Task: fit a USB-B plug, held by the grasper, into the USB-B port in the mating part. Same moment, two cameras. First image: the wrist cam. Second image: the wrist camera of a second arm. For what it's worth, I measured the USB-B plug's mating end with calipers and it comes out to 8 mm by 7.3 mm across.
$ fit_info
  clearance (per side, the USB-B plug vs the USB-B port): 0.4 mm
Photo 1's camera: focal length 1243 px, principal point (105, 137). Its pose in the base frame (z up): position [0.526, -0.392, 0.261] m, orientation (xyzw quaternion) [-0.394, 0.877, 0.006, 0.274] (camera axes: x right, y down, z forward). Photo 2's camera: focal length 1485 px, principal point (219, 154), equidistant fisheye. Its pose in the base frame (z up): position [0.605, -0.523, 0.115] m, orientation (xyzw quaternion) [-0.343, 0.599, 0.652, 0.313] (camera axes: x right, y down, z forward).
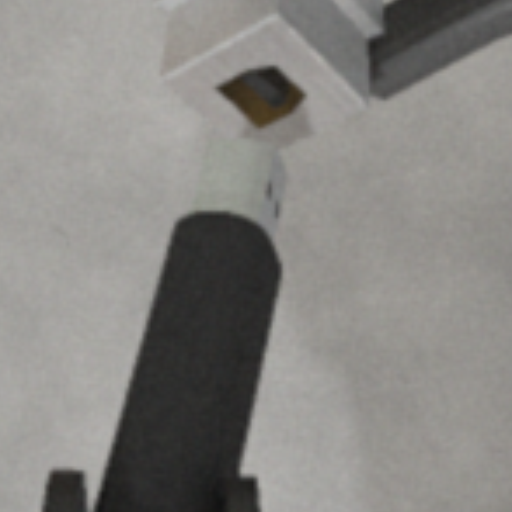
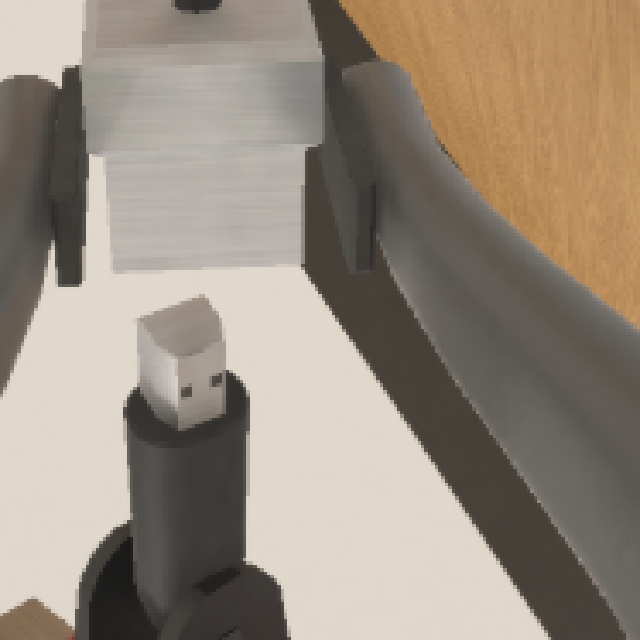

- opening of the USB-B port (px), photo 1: (264, 94)
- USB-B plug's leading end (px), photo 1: (250, 159)
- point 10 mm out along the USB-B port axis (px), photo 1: (260, 155)
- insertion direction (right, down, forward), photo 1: [0.13, -0.71, 0.69]
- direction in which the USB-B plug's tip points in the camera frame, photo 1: [0.26, -0.77, 0.58]
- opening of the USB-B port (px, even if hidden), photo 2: (203, 222)
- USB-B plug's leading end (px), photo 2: (185, 327)
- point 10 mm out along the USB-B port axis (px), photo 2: (205, 303)
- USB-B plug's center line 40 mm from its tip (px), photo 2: (189, 546)
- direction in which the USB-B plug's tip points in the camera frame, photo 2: [0.00, -0.77, -0.64]
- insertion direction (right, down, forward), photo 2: [-0.02, -0.87, -0.50]
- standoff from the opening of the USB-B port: 12.6 mm
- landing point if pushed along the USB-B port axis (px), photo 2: (181, 225)
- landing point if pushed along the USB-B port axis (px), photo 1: (255, 82)

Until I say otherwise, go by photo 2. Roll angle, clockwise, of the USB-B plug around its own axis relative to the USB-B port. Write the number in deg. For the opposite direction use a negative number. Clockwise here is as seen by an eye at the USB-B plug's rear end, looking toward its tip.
+24

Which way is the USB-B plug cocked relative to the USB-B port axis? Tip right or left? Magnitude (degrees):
right, 1°

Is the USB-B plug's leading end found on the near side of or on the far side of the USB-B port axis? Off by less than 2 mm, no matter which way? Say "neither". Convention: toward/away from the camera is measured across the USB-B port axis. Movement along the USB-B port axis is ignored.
neither

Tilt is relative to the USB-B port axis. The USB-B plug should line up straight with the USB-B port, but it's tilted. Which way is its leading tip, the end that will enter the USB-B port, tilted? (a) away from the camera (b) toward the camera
b

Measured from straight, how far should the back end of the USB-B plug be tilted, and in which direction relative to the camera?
10°, toward the camera
